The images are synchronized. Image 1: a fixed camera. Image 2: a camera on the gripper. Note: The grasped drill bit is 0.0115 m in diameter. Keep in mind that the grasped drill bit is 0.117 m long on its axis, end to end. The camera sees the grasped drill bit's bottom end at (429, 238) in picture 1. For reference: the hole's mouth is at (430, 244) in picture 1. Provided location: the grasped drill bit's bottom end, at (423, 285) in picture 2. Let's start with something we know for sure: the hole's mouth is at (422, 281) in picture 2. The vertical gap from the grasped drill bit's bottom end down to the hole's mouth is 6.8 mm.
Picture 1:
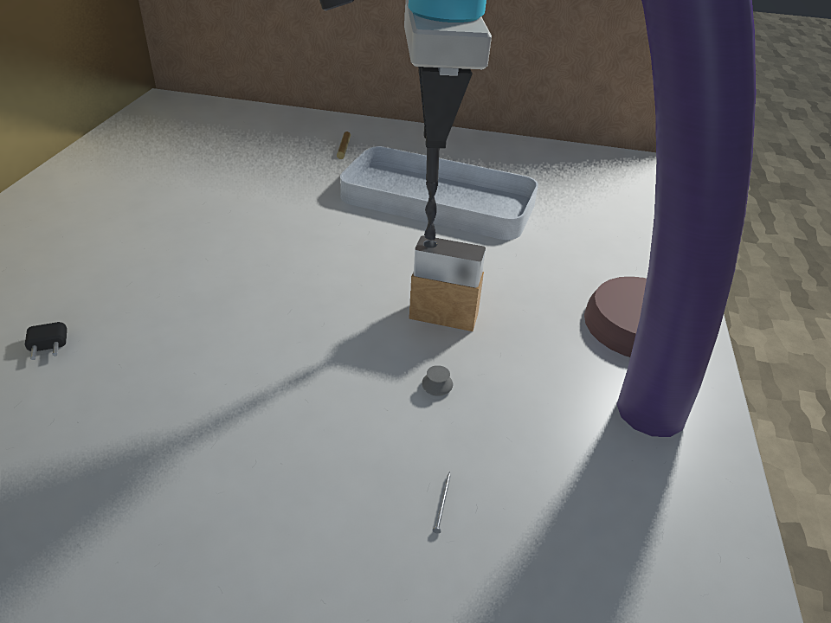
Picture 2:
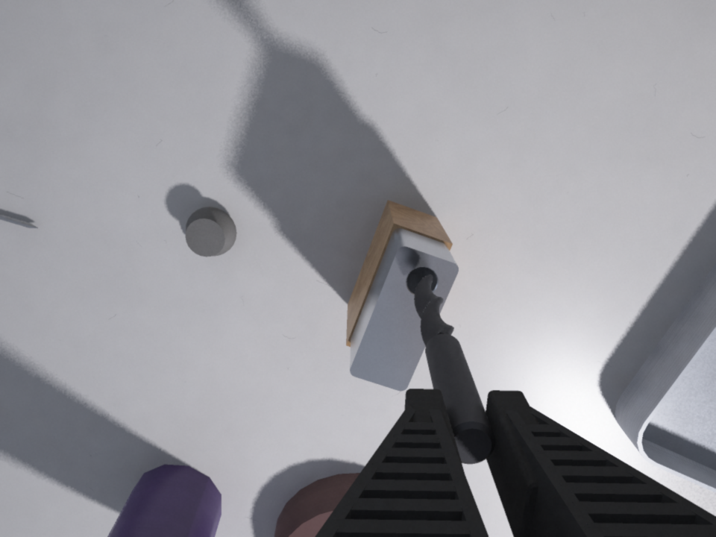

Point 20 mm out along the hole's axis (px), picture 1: (431, 226)
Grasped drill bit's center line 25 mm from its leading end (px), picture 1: (430, 216)
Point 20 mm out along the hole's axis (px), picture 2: (427, 298)
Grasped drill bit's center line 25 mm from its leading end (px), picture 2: (429, 305)
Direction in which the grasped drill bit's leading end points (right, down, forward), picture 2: [0.03, -0.28, 0.96]
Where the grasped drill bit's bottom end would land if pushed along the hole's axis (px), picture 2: (422, 279)
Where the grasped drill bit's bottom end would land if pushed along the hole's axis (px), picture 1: (429, 244)

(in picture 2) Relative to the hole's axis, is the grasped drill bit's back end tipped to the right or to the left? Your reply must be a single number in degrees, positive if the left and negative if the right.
+1

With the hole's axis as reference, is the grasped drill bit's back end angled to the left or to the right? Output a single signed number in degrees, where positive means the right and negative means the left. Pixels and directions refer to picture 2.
-1

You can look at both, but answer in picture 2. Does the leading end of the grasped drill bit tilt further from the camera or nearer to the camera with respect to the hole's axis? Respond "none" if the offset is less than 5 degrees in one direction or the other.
none

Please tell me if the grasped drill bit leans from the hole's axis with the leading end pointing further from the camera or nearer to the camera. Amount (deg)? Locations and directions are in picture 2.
Further, 2 degrees

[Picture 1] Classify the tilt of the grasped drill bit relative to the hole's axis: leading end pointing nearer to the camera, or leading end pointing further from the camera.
Further

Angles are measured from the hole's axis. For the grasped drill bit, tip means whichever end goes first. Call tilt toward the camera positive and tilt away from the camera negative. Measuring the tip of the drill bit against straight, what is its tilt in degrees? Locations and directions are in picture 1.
-2°

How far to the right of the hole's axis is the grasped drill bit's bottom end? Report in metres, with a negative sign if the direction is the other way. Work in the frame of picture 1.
-0.0009
